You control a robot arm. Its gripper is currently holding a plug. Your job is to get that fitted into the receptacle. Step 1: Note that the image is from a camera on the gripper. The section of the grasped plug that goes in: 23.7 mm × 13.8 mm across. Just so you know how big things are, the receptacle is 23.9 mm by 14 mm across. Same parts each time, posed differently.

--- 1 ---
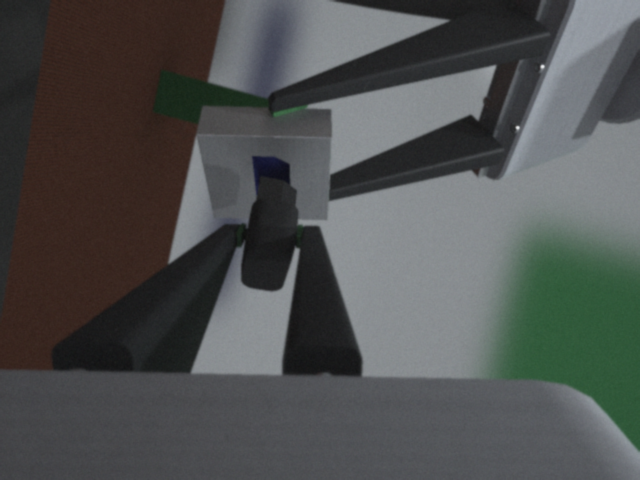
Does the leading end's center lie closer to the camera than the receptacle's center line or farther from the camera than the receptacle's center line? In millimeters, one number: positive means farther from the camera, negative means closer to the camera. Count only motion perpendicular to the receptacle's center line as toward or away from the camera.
-3

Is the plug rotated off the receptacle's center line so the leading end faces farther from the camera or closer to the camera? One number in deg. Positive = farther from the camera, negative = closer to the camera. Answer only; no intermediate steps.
0.2

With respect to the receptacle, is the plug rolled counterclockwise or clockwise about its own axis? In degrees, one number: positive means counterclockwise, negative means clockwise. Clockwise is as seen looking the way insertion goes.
-12.0
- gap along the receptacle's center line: 14 mm

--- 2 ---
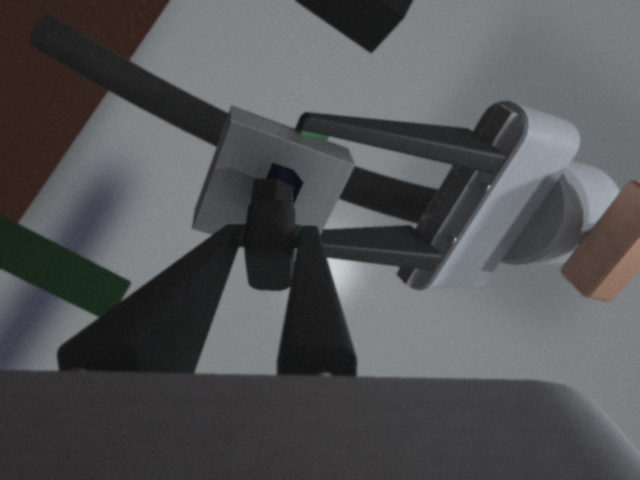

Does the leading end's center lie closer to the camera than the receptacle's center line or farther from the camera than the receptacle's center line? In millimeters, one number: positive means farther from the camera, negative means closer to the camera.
-1

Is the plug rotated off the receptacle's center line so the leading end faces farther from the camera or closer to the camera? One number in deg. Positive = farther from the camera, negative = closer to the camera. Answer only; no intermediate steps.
-19.7

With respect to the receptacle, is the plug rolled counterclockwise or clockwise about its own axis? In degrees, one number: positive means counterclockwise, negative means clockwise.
22.9
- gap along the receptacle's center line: 5 mm

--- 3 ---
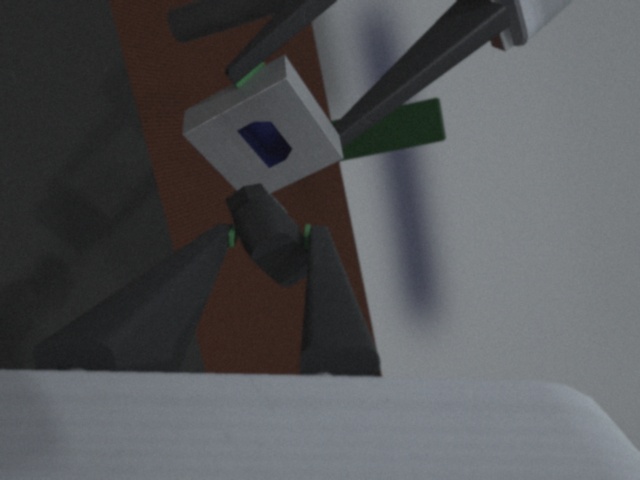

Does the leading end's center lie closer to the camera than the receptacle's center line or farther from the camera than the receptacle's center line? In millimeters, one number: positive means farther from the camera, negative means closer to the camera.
3

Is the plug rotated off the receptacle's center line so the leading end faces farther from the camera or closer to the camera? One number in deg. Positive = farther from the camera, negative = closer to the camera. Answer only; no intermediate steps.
8.9

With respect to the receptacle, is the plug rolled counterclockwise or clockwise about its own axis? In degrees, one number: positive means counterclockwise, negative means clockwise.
0.1
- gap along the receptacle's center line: 33 mm

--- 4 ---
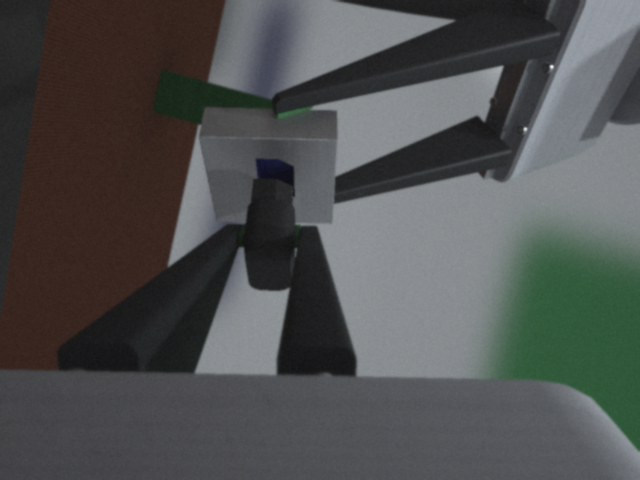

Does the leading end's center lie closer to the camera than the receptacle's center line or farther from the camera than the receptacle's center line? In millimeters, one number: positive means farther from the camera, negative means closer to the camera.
0

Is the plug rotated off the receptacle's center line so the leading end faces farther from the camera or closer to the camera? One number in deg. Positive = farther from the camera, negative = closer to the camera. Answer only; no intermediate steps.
0.0

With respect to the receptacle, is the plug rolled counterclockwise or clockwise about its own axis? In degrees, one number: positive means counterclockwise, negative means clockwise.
0.0
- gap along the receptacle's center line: 10 mm

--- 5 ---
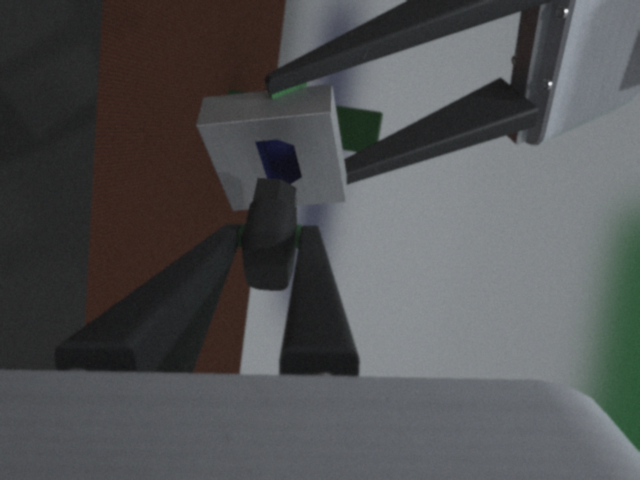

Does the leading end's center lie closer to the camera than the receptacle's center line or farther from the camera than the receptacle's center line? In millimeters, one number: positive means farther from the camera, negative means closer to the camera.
4

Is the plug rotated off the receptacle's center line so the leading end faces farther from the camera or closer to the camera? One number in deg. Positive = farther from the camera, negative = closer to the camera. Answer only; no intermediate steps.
0.3

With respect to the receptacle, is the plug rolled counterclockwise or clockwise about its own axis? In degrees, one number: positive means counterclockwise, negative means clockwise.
-9.8
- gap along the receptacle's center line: 15 mm

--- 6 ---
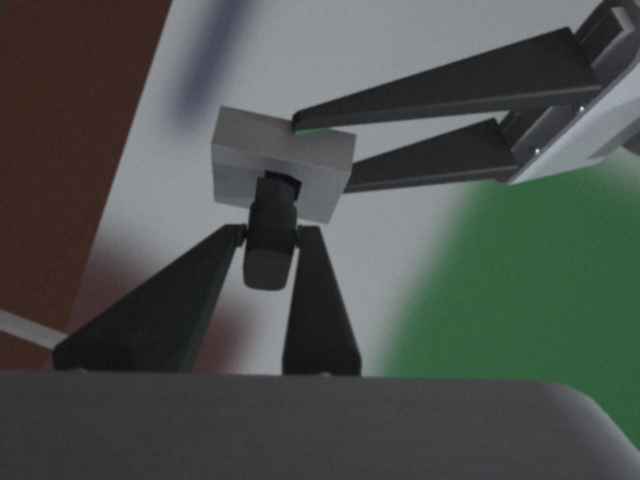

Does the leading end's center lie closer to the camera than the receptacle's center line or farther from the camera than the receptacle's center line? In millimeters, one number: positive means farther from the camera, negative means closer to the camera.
-1

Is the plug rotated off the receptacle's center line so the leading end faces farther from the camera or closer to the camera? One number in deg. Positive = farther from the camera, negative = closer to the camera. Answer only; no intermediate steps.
16.2

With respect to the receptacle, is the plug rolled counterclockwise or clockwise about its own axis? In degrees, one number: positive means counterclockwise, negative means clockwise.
-0.3
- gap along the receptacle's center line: 6 mm

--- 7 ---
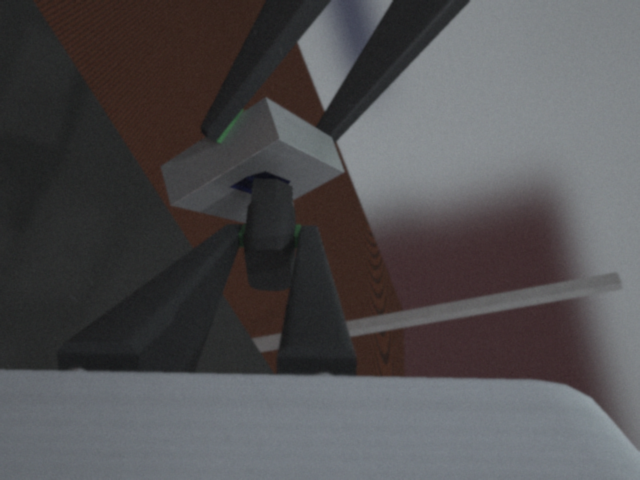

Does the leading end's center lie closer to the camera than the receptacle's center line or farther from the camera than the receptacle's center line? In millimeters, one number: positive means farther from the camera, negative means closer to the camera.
3

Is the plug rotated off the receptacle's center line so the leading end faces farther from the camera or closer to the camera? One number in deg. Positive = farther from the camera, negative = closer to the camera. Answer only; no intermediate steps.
21.2

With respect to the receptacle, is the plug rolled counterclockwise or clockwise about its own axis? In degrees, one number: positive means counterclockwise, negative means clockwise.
-34.4
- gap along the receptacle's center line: 6 mm
